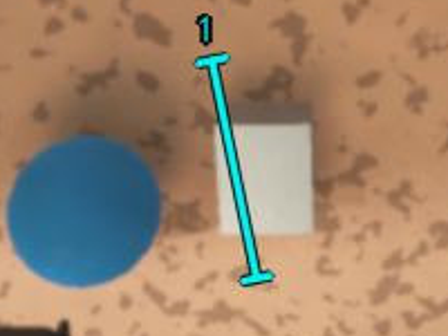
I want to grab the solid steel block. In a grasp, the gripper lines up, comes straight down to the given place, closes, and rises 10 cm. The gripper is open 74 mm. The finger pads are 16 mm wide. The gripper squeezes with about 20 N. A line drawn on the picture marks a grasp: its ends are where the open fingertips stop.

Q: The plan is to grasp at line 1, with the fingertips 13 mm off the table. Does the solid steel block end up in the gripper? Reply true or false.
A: true
